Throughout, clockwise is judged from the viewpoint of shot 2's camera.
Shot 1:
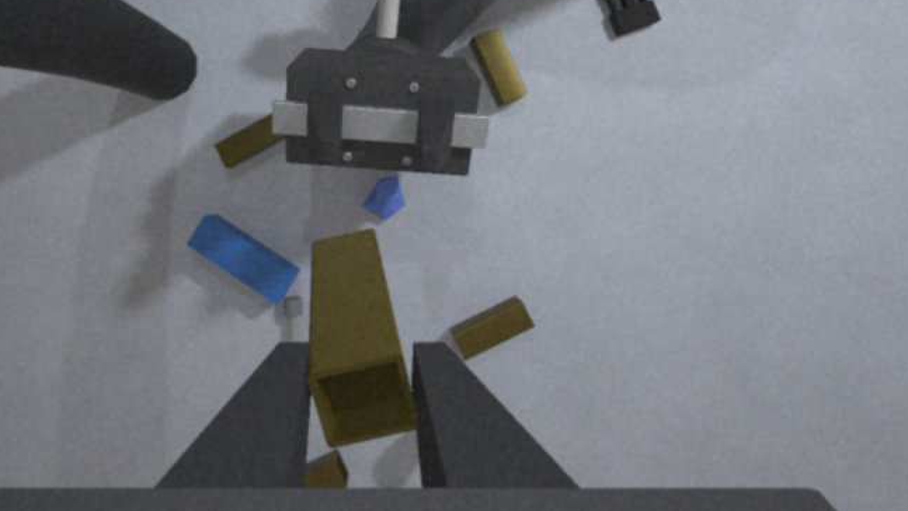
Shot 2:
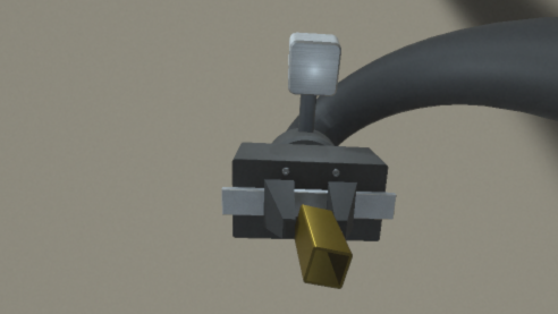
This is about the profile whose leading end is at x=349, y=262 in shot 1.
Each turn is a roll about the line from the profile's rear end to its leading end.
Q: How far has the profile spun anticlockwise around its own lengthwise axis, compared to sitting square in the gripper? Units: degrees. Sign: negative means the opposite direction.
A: -12
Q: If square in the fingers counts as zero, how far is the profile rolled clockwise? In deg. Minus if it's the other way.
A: 12
